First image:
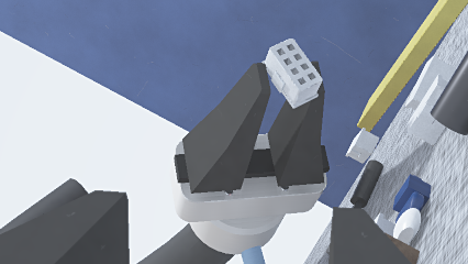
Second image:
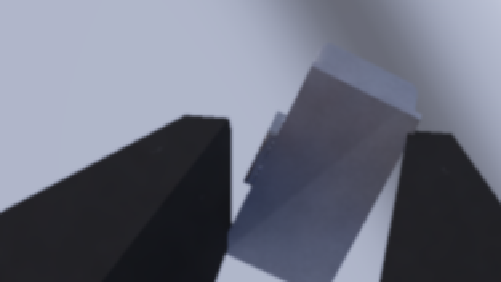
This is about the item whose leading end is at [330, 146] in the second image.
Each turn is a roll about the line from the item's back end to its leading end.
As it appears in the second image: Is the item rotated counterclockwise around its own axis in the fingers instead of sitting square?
no

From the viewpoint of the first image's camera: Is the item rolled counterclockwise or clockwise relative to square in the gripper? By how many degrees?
counterclockwise, 24°

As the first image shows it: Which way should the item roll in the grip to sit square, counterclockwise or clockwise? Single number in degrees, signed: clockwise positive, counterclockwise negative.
24

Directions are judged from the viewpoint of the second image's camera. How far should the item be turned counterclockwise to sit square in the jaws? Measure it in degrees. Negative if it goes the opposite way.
24
